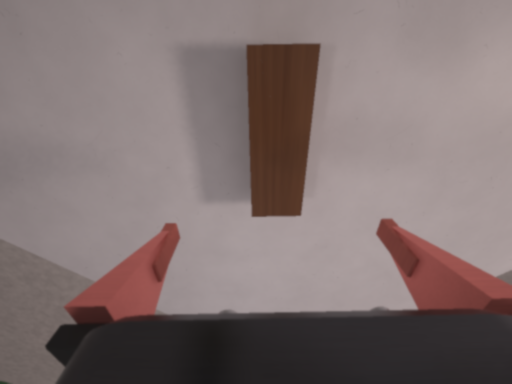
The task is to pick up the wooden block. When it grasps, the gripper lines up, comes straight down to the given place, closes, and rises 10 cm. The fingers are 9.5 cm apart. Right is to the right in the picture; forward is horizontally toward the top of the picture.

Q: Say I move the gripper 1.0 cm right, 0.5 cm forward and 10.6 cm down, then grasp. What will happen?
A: It's held firmly, and lifts cleanly.

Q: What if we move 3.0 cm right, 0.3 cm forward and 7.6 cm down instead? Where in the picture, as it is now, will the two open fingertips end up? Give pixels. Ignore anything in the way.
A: (246, 163) and (369, 160)

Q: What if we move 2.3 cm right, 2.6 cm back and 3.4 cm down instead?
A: (235, 227) and (375, 224)

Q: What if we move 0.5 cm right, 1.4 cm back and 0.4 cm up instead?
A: (191, 257) and (382, 253)

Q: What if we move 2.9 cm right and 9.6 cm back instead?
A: (244, 335) and (379, 332)
